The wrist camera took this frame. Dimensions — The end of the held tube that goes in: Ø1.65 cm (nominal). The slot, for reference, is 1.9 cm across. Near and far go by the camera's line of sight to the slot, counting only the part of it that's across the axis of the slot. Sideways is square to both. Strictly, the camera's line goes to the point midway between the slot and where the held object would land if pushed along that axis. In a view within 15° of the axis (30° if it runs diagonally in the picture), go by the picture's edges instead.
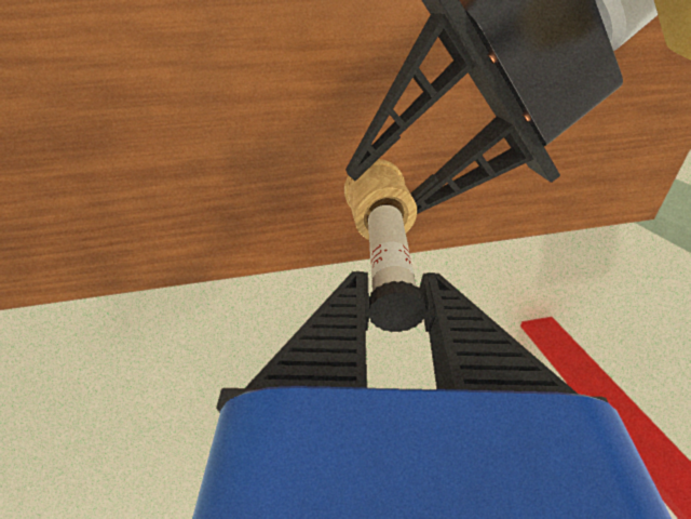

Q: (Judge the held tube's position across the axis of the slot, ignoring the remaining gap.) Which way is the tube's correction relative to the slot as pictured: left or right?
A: Right
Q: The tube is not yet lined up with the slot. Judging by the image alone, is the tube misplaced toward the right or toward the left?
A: Toward the left
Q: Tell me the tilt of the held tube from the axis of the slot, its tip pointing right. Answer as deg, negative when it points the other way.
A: +8
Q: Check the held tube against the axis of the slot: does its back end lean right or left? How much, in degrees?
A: Left, 8 degrees
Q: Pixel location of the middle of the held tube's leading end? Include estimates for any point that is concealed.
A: x=385, y=219
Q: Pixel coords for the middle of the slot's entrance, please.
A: x=386, y=217
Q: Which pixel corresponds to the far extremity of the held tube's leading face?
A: x=389, y=230
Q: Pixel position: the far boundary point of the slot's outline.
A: x=392, y=231
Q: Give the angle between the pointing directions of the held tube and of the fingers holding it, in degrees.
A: 7 degrees
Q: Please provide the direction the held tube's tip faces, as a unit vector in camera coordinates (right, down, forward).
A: [0.02, -0.63, 0.78]
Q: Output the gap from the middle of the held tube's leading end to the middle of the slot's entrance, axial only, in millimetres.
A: 1 mm
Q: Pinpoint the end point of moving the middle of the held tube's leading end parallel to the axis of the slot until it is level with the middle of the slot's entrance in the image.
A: x=384, y=217
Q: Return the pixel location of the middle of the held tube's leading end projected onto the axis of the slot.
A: x=386, y=218
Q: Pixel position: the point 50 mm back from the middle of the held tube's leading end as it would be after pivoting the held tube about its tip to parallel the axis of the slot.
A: x=412, y=287
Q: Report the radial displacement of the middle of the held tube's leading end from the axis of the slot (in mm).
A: 1 mm
